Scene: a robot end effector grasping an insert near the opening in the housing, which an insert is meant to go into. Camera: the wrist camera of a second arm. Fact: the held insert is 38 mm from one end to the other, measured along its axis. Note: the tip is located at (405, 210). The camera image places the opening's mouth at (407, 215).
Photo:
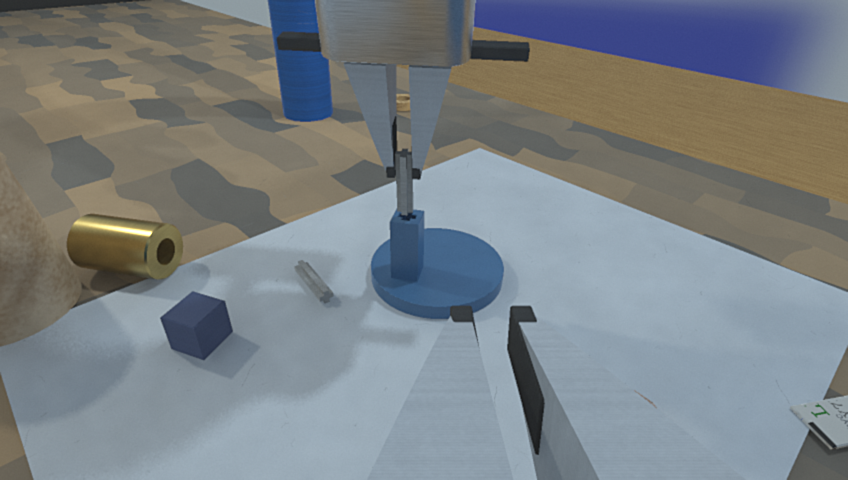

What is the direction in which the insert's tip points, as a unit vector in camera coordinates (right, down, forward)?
[-0.01, 0.76, 0.65]

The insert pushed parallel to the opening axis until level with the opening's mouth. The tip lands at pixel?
(405, 218)

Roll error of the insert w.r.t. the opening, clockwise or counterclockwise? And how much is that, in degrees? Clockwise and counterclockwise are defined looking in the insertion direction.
Unclear from this view: probably between 7° clockwise and 24° counterclockwise. I'd look again from closer, or from another side.

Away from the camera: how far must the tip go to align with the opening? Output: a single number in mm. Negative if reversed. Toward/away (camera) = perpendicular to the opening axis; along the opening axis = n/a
3

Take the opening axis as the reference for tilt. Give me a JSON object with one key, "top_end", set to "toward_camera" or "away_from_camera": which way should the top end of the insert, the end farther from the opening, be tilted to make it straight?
{"top_end": "away_from_camera"}

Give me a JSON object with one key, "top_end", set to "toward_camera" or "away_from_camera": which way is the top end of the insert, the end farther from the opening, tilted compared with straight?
{"top_end": "toward_camera"}

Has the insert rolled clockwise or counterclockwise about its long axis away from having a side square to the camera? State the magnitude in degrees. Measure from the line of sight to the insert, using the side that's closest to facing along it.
Can't tell exactly from this view: somewhere between 27° clockwise and 4° counterclockwise. A closer look or another angle would help.
